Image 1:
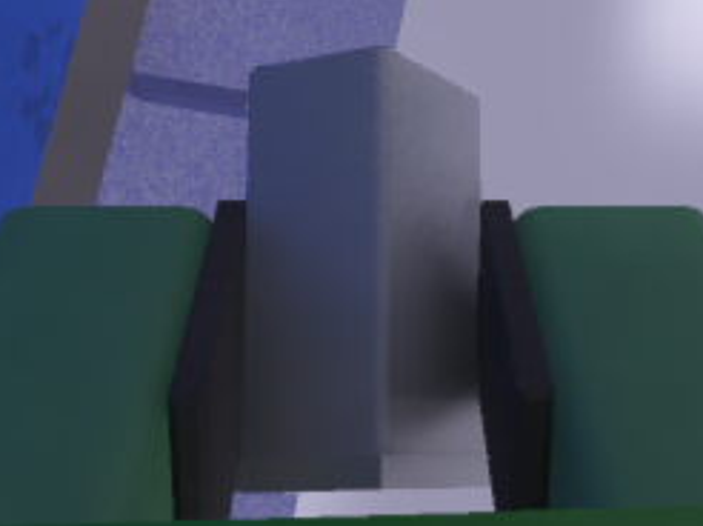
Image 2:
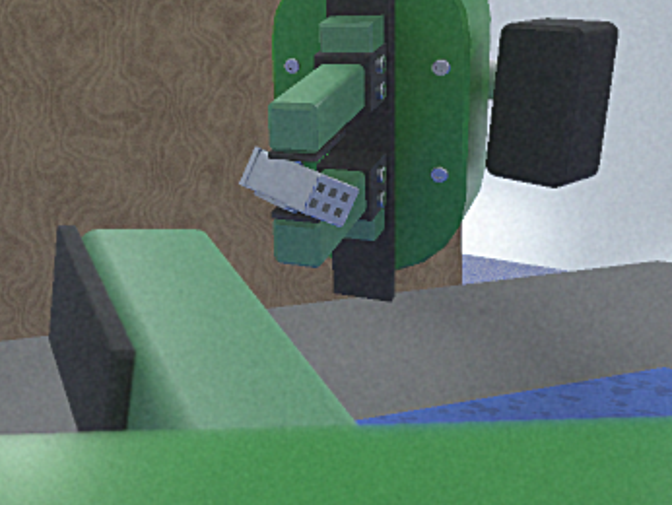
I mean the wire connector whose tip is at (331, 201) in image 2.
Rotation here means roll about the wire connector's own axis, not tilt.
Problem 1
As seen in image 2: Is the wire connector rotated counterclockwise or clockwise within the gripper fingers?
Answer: clockwise
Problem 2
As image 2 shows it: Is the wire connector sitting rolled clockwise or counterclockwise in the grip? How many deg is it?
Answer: 31 degrees clockwise
